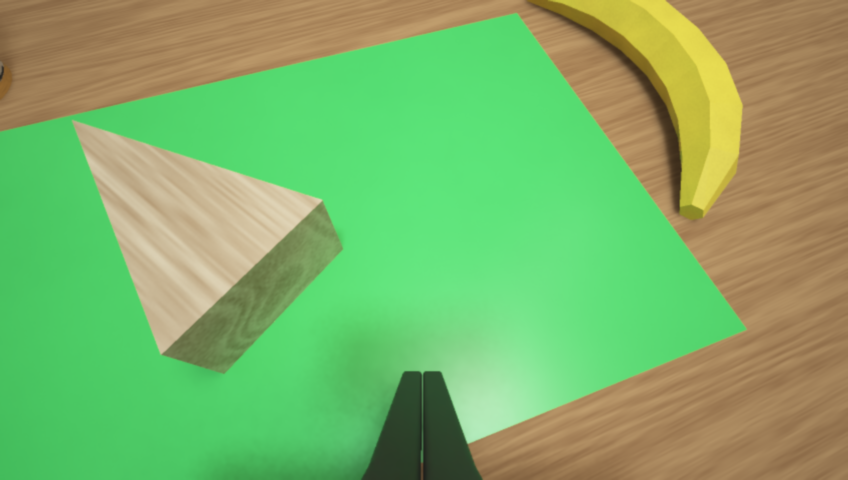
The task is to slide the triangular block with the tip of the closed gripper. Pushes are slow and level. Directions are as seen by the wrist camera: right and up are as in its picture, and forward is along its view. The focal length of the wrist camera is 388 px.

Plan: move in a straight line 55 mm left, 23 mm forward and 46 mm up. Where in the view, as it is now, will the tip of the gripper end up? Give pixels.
(278, 248)

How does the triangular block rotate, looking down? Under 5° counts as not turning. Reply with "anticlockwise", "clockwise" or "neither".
anticlockwise
